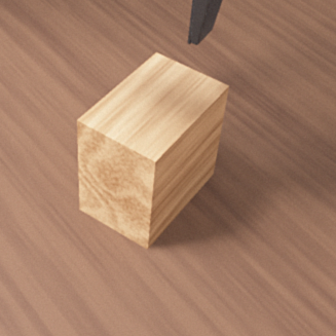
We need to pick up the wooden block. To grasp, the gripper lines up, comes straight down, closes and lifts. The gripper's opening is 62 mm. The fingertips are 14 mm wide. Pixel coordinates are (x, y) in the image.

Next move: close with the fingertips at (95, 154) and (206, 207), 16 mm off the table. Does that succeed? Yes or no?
Yes
